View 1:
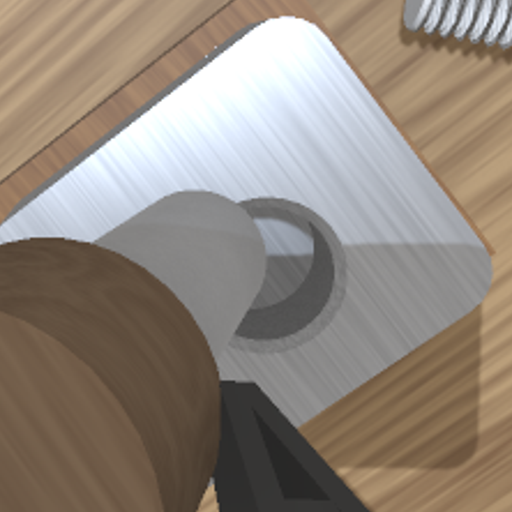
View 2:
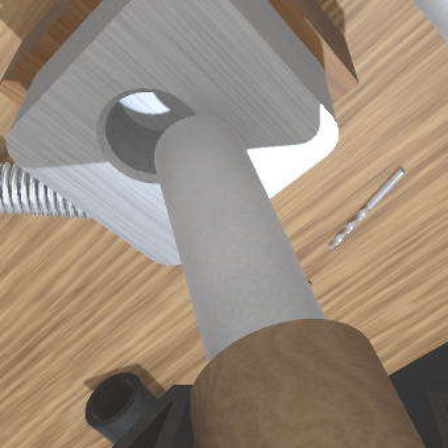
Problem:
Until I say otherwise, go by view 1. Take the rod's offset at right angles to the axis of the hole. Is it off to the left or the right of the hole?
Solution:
left
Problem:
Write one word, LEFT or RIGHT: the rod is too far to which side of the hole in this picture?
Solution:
LEFT
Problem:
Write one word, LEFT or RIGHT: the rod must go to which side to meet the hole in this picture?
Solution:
RIGHT
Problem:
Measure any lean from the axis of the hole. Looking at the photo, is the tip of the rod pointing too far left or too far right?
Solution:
It's pointing too far right.
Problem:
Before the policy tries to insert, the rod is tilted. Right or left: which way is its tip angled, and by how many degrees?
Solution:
Right, 12.8 degrees
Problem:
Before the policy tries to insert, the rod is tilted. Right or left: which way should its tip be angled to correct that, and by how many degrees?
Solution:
Left, 12.8 degrees
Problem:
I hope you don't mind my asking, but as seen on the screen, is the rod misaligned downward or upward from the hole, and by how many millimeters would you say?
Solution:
Upward, 4 mm
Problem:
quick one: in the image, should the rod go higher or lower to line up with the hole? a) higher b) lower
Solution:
b
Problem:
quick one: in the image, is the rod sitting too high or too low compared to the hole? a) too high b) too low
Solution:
a
